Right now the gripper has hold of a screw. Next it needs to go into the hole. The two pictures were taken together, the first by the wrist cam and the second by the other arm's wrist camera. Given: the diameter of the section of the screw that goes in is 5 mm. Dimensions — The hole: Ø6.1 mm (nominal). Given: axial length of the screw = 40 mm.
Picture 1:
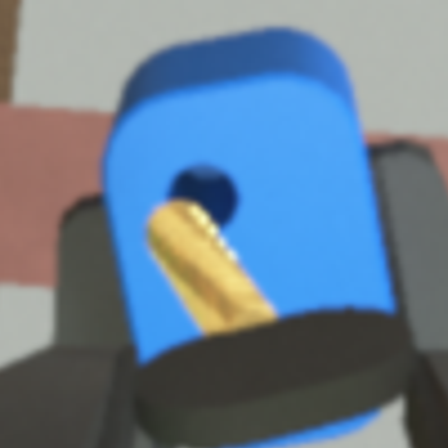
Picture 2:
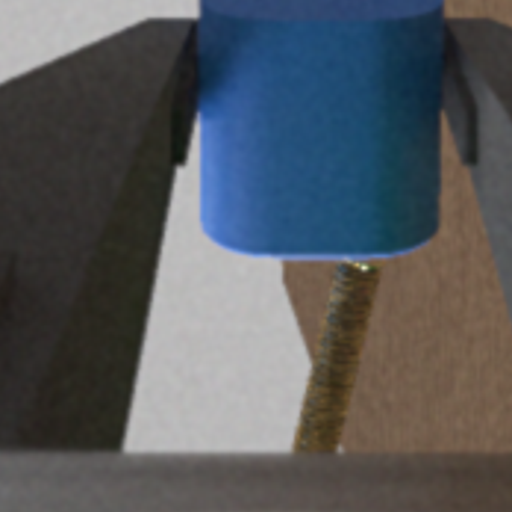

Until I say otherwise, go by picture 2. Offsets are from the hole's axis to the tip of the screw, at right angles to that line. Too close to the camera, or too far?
Too far.

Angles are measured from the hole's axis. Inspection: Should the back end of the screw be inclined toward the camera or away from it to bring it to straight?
The back end should be inclined 4° away from the camera.

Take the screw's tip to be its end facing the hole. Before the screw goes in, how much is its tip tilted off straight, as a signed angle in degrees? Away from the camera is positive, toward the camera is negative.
+4°

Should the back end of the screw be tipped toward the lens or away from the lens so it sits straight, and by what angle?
Away from the lens, 4°

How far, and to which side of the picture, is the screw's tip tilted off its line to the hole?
13° to the right

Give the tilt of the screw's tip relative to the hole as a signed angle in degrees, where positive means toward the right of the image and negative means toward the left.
+13°

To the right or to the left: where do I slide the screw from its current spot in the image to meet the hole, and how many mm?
To the left, 1.7 mm

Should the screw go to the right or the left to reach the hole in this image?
The left
